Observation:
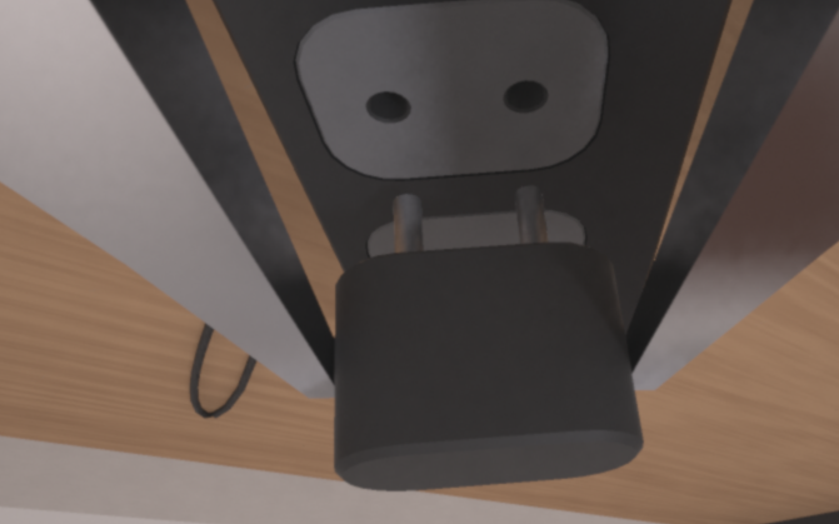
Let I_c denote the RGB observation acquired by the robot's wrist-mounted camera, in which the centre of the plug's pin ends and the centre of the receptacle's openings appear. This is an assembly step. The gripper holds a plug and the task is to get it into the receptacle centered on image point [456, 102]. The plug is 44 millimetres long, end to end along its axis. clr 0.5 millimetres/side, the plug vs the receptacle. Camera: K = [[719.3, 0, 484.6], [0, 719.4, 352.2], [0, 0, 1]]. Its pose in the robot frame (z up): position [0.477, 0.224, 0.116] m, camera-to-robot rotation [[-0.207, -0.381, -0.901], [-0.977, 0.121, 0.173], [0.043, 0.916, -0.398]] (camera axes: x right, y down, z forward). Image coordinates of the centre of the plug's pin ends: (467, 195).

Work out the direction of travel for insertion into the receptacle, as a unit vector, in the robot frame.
[0.00, 0.00, -1.00]
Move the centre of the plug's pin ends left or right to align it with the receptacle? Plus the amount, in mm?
left, 1.0 mm
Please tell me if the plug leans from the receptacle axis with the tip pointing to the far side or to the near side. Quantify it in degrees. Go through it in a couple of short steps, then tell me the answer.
If it were straight, the plug would be seen about 54° from end-on
It's seen about 54° from end-on
Its tail end leans 54 - 54 = 0°
Final answer: 0°
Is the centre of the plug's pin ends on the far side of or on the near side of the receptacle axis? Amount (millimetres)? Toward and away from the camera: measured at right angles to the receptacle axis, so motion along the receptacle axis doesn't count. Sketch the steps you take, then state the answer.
Tip at (467, 195), receptacle at (456, 102)
Gap along the axis ≈ 3.7 mm
Pushed straight in, it lands at (466, 176)
Its miss has a component of 74.0 px to the far side
Scale that way ≈ 4.49 px/mm
Offset = 74.0 / 4.49 = 16.5 mm
Final answer: far side, 16.5 mm
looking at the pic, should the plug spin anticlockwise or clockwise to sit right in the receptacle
anticlockwise
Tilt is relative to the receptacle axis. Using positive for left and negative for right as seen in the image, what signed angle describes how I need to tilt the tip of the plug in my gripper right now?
-2°
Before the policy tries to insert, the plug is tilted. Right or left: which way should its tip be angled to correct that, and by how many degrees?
Right, 2 degrees
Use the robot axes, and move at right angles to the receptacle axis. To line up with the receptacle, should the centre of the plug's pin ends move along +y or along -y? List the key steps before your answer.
Move right ≈ -1.0 mm, along [-0.21, -0.98, 0.00]
Move to the far side ≈ -16.5 mm, along [-0.98, 0.21, 0.00]
y: -1.0 × -0.98 + -16.5 × 0.21 = -2.5 mm
Final answer: -y
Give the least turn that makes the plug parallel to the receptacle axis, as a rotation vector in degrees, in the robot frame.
[-2, 0, 0]
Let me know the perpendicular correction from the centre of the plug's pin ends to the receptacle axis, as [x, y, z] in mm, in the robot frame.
[16.3, -2.4, 0.0]
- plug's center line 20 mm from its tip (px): (477, 308)
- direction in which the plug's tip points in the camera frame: [-0.08, -0.91, 0.41]
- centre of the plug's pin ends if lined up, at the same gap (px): (457, 123)
